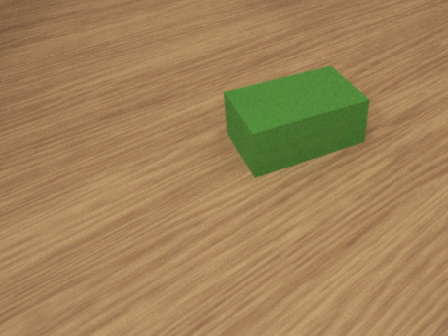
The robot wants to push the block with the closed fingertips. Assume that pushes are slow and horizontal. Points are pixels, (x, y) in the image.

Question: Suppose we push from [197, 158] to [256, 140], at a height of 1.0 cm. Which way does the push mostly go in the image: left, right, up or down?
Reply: right

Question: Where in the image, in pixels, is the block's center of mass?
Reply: [295, 117]

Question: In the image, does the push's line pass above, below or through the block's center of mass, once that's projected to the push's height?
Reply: Through it

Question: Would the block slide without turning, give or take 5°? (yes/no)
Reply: yes
